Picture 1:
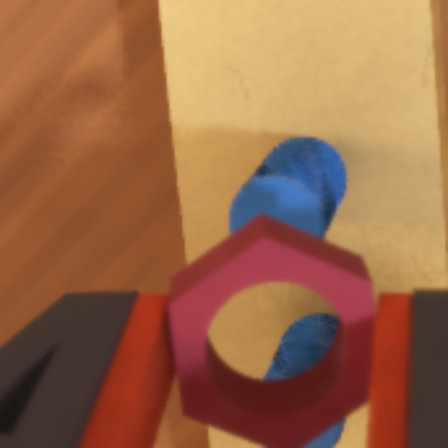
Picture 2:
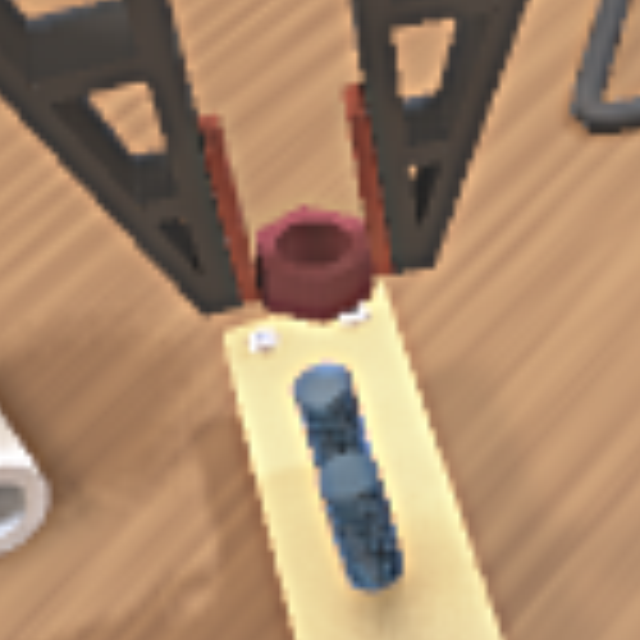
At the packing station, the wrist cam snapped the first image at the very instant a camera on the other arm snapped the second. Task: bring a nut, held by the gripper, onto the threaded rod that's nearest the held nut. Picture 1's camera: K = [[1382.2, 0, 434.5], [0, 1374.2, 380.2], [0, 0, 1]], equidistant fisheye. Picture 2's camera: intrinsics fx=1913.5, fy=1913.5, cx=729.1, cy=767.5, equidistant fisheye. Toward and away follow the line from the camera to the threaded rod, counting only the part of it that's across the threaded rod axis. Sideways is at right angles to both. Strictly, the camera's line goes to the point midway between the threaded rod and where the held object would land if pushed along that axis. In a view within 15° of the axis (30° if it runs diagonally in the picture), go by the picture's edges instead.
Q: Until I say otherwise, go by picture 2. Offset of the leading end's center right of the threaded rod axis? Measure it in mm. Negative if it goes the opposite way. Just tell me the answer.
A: 2
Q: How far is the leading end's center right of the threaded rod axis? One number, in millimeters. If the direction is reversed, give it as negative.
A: 2
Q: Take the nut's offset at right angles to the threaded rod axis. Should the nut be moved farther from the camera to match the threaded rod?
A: Yes
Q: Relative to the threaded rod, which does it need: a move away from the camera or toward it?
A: away
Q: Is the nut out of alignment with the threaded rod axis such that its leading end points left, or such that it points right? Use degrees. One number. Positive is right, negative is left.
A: -11
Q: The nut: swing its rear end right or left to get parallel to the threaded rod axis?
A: left
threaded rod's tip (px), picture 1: (275, 223)
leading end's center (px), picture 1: (272, 317)
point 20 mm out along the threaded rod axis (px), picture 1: (229, 297)
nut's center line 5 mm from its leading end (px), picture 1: (275, 341)
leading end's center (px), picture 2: (314, 287)
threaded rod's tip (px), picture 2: (321, 382)
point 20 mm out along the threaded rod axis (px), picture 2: (288, 262)
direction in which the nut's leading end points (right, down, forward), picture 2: [-0.14, 0.60, 0.79]
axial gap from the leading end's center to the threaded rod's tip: 17 mm
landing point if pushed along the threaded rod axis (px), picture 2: (341, 390)
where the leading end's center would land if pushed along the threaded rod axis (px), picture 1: (305, 251)
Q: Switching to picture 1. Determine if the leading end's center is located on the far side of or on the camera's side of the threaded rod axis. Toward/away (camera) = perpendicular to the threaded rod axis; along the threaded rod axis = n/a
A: far side
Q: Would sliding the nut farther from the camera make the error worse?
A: Yes
